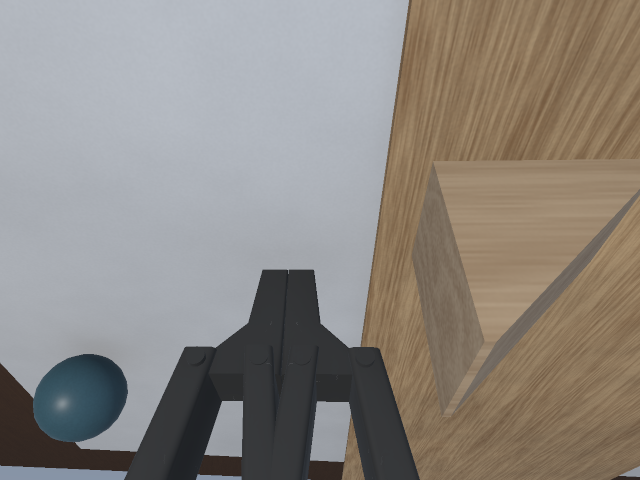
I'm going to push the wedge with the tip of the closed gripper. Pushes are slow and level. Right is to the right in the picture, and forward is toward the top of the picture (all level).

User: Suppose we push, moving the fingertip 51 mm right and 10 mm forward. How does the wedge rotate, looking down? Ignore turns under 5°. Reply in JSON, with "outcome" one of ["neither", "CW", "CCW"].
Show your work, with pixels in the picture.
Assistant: The push goes from (289, 286) to (465, 266).
In the picture, it goes mostly right.
The center of mass is at (507, 260). Projected to the push's height, it's at (498, 236).
The push's line passes below the center of mass.
Pushing right, below the center of mass, turns it counterclockwise.
Answer: {"outcome": "CCW"}

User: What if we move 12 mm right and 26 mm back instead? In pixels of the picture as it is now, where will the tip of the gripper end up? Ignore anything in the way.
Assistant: (328, 330)
